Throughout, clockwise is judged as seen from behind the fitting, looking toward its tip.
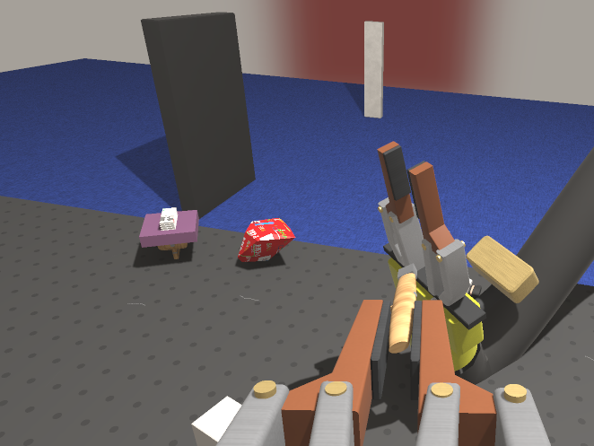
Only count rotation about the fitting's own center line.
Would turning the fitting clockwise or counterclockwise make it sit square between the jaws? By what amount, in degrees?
Clockwise, 25°
